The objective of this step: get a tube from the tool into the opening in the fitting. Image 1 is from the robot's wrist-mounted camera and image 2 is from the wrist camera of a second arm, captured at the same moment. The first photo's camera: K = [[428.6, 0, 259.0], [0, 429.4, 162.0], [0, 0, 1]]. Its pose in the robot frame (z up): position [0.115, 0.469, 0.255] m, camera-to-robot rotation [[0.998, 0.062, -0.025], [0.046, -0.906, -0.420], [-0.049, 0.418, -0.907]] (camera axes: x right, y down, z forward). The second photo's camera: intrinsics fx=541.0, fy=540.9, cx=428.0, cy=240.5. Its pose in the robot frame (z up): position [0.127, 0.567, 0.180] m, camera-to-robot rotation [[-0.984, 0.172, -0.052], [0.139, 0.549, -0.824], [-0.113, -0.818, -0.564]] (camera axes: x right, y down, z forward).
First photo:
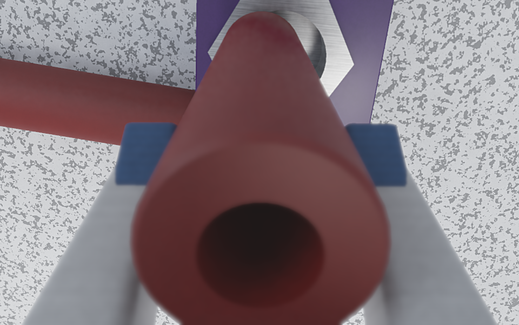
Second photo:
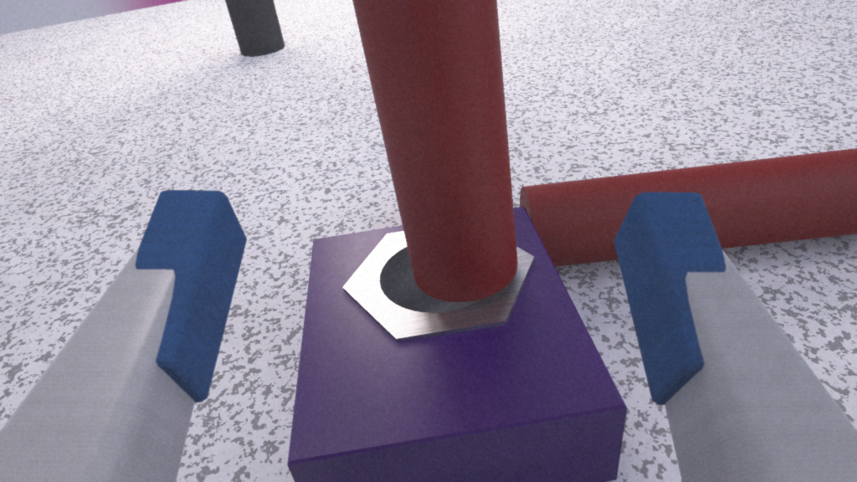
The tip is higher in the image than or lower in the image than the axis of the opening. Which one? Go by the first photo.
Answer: higher
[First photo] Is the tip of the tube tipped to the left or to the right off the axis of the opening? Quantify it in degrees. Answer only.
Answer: left, 3°
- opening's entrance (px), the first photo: (280, 58)
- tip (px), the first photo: (261, 52)
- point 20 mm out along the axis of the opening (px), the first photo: (280, 69)
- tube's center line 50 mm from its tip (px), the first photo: (261, 84)
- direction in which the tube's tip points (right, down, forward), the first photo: [0.00, -0.42, 0.91]
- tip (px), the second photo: (465, 266)
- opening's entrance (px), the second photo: (438, 271)
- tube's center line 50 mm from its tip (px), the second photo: (441, 112)
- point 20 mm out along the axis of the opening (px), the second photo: (431, 217)
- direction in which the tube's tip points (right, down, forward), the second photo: [0.16, 0.81, 0.57]
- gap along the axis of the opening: 1.7 mm
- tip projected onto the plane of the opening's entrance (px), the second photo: (465, 271)
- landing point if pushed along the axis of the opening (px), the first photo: (261, 52)
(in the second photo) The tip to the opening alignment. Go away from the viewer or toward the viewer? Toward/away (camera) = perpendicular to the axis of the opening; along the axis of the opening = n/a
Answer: away
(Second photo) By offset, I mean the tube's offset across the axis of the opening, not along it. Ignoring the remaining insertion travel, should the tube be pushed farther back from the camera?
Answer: Yes.
